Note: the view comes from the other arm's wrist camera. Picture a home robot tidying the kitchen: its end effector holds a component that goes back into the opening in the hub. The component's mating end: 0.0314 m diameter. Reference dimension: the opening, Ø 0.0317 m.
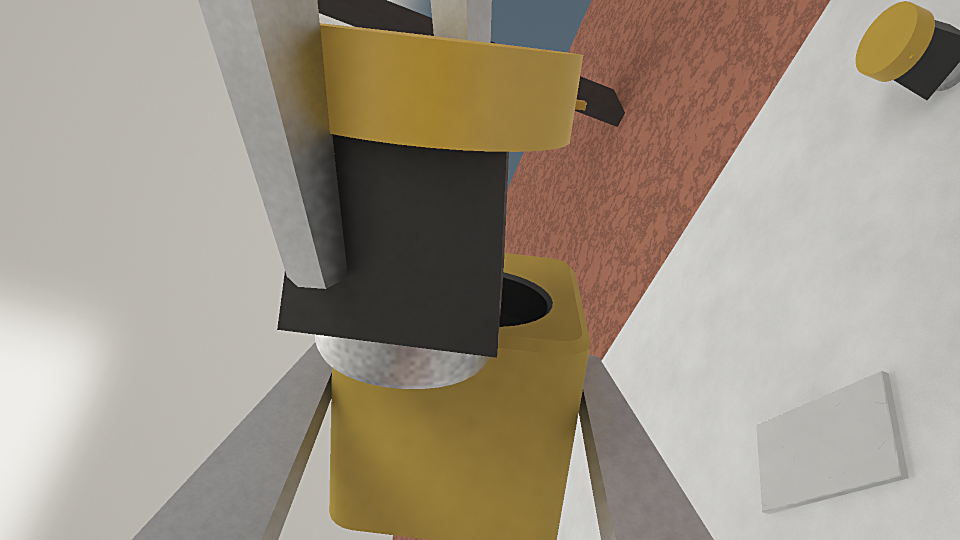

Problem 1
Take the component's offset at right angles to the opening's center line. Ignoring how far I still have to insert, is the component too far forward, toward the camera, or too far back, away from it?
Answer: It's too far forward.

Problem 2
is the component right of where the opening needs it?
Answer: no

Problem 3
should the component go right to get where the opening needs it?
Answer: yes

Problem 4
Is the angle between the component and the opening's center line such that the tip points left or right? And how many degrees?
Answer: 1° left

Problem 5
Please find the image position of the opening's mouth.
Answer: (478, 294)

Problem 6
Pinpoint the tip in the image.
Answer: (405, 346)

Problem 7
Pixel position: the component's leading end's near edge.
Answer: (396, 388)

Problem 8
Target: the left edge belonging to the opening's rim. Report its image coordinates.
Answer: (407, 288)

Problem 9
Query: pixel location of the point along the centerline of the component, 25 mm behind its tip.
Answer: (416, 210)

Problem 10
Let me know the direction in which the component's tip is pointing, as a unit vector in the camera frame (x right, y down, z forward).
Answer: [-0.11, 0.94, 0.33]

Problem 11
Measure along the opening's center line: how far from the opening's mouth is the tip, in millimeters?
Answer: 2 mm

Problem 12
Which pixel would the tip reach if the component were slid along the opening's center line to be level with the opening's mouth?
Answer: (404, 354)

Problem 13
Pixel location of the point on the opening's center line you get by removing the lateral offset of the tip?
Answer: (478, 287)

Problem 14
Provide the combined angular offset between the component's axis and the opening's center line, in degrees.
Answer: 1
